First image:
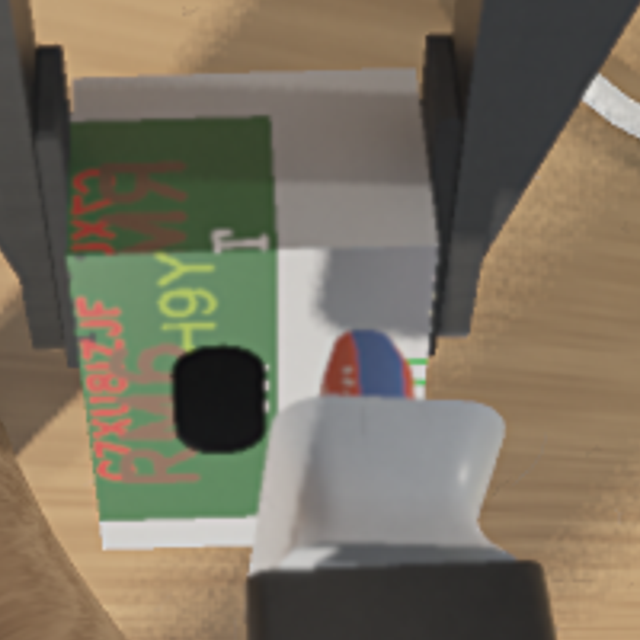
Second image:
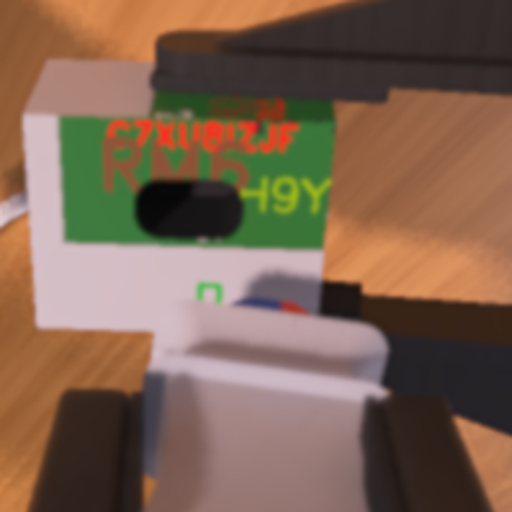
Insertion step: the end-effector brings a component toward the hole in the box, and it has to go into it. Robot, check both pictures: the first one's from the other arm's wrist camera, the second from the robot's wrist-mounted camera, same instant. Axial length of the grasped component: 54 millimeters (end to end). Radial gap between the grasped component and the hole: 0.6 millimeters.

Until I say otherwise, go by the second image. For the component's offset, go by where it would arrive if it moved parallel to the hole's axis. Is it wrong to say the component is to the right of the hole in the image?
No
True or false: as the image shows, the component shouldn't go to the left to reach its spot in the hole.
False
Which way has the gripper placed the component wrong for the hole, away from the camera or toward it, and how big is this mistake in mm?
Away from the camera, 11.8 mm.
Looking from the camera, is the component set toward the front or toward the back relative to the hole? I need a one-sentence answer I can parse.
It is set toward the back.
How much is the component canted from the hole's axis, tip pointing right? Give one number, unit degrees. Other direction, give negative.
3
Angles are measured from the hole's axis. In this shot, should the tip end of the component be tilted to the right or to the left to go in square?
It should be tilted to the left.
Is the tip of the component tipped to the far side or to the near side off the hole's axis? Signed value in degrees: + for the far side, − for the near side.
0
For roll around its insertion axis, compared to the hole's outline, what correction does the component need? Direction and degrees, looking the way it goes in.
Counterclockwise 6°
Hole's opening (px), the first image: x=219, y=401
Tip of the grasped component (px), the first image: x=358, y=367
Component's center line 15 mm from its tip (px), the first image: x=369, y=513
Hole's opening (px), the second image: x=188, y=210
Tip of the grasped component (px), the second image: x=267, y=316
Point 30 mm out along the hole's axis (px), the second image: x=177, y=323
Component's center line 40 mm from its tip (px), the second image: x=255, y=501
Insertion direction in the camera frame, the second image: [0.07, -0.60, 0.80]
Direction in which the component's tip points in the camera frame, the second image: [0.11, -0.59, 0.80]
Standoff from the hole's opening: 6.6 mm
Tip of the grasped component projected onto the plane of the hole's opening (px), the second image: x=267, y=292
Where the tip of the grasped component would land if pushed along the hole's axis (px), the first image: x=353, y=310
